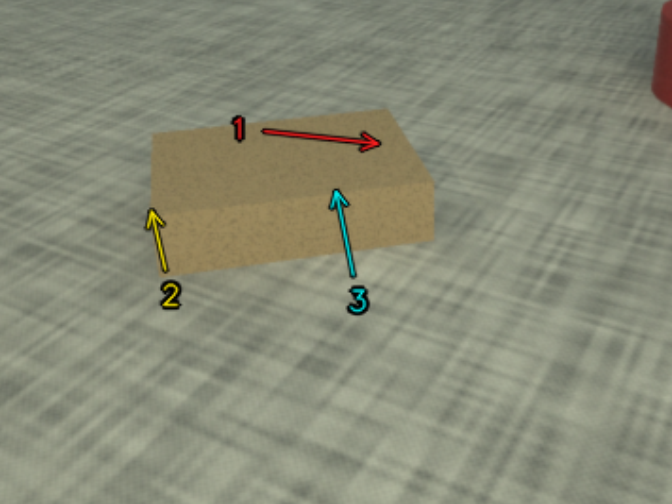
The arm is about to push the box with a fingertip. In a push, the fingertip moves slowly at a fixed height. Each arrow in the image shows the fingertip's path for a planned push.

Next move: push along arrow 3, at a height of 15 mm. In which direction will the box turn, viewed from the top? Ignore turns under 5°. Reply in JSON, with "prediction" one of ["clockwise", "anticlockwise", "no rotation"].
{"prediction": "anticlockwise"}
